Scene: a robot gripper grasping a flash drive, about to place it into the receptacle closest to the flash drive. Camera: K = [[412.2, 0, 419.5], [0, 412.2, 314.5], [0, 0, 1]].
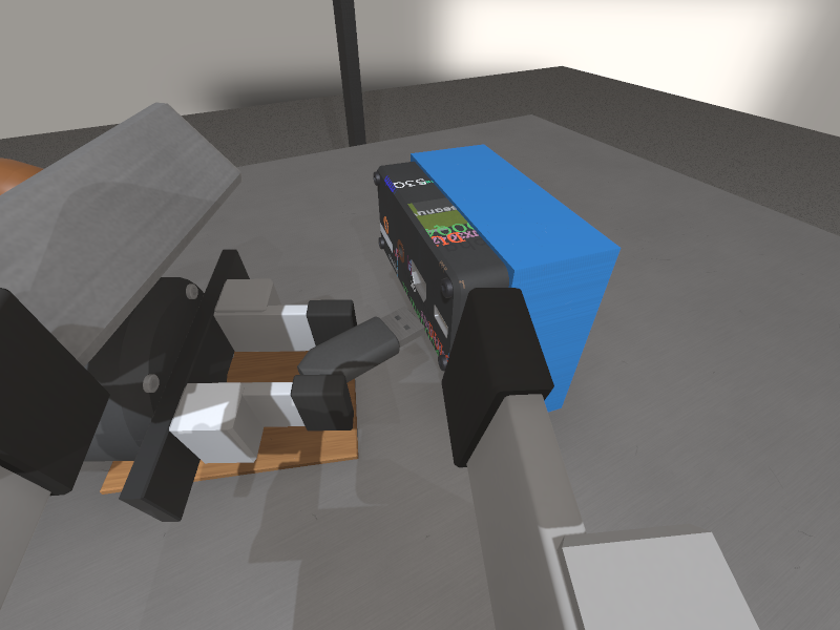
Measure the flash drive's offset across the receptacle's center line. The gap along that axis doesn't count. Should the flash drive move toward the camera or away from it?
toward

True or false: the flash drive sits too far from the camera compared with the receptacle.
True

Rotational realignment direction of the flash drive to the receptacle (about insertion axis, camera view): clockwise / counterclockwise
counterclockwise

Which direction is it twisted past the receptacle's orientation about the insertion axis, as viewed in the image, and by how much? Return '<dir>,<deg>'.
clockwise,10

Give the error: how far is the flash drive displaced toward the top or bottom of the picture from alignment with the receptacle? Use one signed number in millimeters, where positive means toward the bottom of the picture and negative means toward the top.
-3 mm

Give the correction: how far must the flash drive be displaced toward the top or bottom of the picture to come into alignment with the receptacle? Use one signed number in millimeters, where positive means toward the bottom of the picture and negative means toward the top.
+3 mm

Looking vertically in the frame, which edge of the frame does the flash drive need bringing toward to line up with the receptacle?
The bottom edge

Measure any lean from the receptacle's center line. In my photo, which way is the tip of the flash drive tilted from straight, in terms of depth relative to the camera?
Away from the camera

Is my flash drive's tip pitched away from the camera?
Yes.

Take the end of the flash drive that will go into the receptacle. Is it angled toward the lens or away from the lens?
Away from the lens

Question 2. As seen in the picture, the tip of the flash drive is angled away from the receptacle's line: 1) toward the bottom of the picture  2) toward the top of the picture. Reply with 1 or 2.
2

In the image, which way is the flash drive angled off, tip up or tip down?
Tip up
